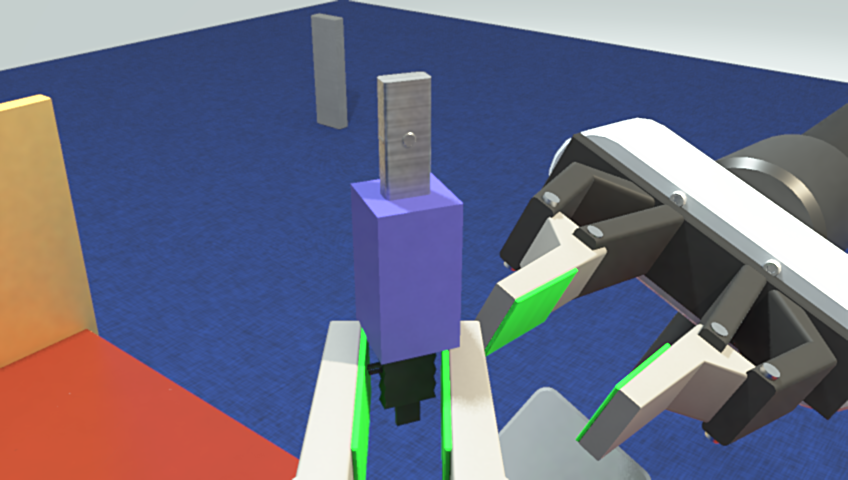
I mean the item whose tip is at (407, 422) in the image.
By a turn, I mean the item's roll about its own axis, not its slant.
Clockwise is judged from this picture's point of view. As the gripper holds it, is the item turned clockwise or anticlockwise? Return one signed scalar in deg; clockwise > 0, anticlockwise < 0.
-21.3
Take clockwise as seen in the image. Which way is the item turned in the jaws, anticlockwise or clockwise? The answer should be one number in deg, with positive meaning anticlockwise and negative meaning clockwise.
+21.3
